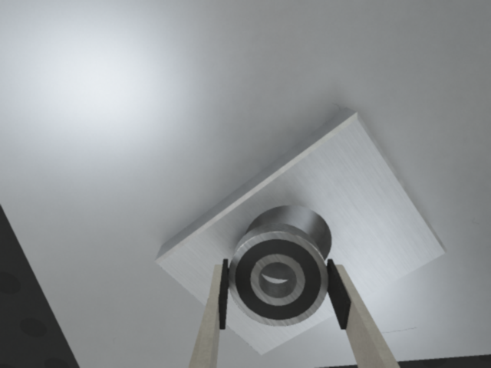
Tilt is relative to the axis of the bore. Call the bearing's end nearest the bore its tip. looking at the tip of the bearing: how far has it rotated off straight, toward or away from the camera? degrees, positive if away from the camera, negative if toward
+15°
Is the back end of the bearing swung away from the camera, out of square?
No
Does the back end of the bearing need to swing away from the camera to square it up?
Yes
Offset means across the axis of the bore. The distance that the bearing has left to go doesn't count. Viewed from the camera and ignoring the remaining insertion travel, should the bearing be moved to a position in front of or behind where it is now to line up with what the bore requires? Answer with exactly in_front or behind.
in_front
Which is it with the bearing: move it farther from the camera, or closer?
Move it closer to the camera, 6 mm.
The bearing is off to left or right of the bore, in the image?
Left
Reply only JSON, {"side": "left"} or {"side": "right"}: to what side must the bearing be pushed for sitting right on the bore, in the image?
{"side": "right"}
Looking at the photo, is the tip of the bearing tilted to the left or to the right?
To the right.
